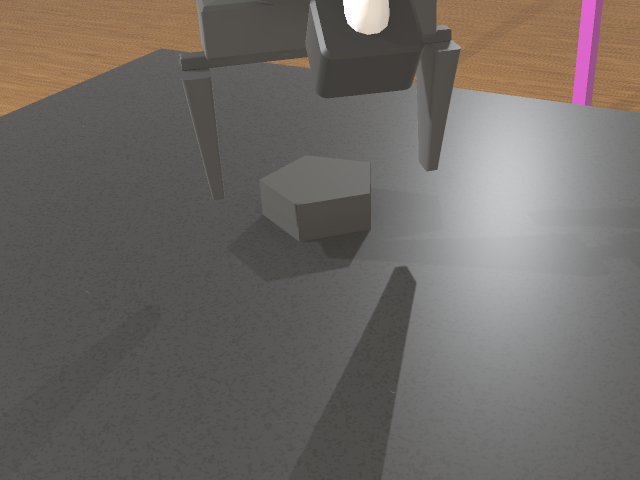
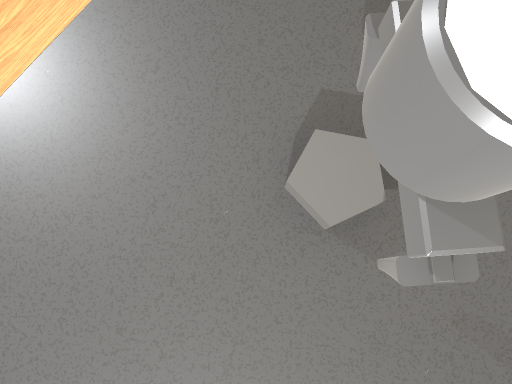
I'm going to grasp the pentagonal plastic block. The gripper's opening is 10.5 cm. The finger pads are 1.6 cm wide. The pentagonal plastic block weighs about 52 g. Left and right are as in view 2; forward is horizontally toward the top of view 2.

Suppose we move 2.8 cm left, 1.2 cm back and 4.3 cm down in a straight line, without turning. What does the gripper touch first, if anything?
The table
